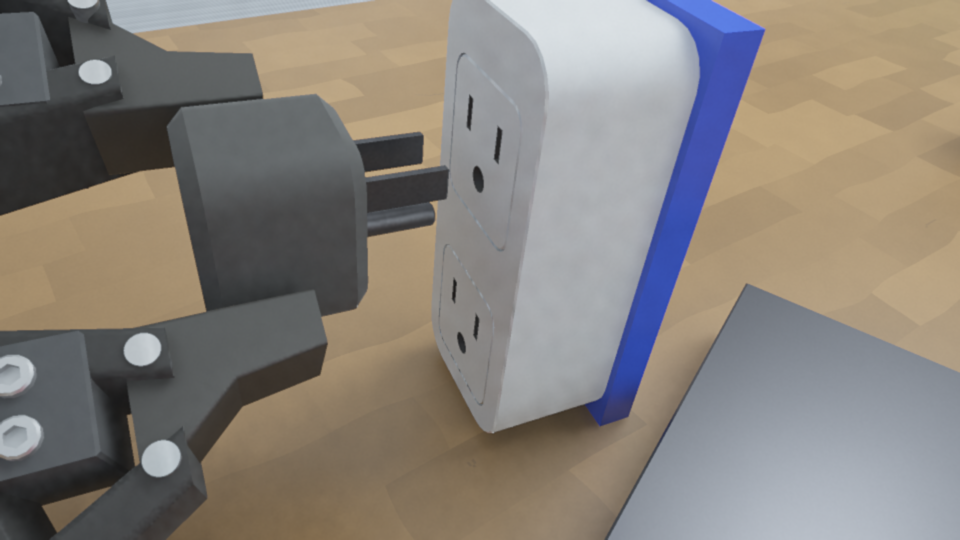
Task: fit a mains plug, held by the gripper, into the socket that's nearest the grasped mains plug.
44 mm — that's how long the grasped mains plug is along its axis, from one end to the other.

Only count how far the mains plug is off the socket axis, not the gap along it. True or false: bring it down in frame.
False

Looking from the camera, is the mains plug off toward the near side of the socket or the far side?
Far side

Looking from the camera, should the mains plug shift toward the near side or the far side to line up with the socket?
Near side

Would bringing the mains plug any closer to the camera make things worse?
No
